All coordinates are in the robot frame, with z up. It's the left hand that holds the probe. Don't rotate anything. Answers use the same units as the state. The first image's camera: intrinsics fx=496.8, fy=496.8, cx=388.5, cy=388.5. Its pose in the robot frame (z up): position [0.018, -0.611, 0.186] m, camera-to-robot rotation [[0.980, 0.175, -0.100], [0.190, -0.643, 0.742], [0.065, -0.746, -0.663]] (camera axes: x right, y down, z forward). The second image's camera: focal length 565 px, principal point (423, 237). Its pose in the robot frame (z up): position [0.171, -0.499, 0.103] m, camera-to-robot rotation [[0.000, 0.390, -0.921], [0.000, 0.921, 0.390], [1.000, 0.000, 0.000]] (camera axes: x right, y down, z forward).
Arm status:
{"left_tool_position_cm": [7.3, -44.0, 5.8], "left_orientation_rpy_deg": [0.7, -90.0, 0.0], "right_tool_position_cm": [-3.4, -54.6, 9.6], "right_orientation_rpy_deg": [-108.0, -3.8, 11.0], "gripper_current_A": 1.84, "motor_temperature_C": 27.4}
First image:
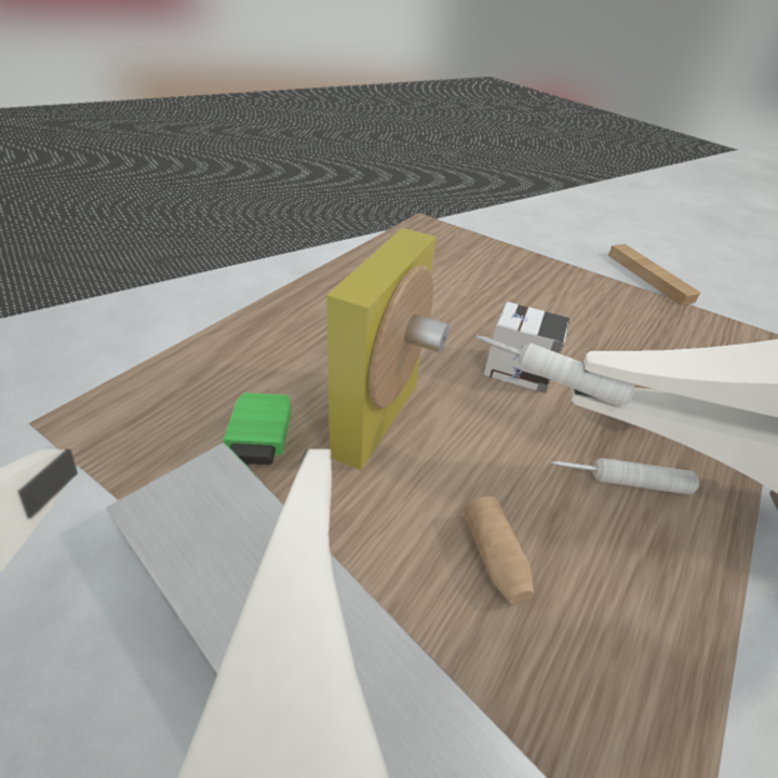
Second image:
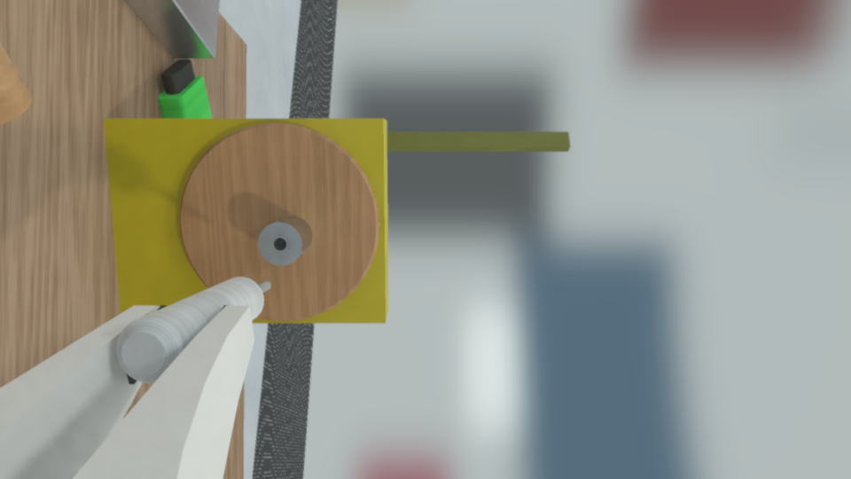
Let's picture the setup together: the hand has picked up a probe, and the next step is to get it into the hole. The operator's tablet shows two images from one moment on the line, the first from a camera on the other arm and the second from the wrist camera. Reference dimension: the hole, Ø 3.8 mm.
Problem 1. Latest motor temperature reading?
27.4 C
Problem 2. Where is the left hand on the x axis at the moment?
7.3
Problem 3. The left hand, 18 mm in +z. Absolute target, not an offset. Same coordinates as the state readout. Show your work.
Now at [7.3, -44.0, 5.8]
Move by [0.0, 0.0, 1.8]
x: 7.3 + 0.0 = 7.3
y: -44.0 + 0.0 = -44.0
z: 5.8 + 1.8 = 7.6
Final answer: [7.3, -44.0, 7.6]
